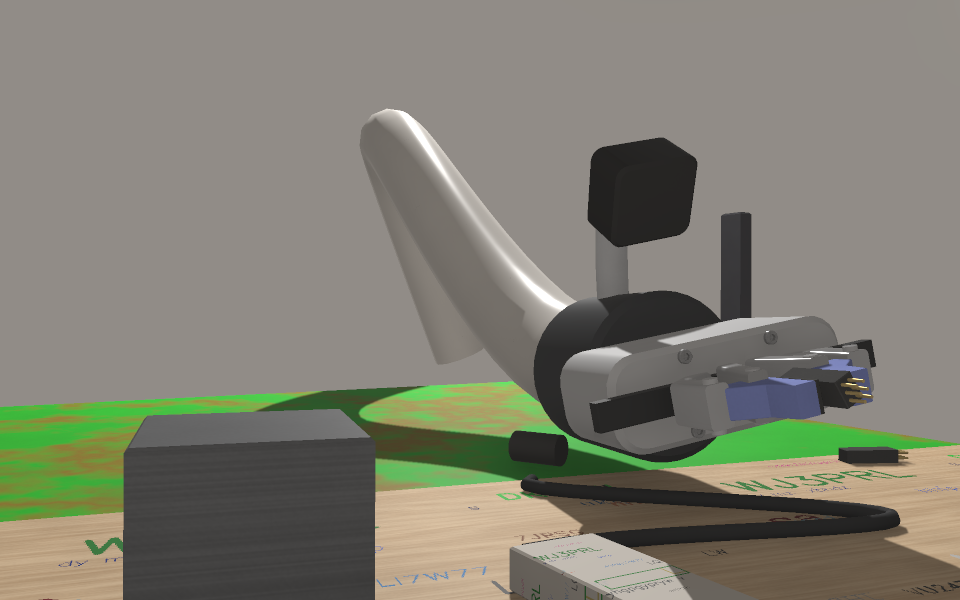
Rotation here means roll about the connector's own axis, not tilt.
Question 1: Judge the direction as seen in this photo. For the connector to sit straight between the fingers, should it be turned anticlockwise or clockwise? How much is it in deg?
Clockwise, 21°
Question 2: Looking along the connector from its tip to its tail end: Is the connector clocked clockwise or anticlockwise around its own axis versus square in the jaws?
Anticlockwise
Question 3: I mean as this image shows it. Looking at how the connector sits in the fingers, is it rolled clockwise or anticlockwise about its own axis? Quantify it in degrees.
Anticlockwise, 21°
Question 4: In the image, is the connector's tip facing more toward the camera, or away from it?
Toward
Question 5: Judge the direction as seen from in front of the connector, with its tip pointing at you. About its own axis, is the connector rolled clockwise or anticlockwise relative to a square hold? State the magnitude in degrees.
Anticlockwise, 21°
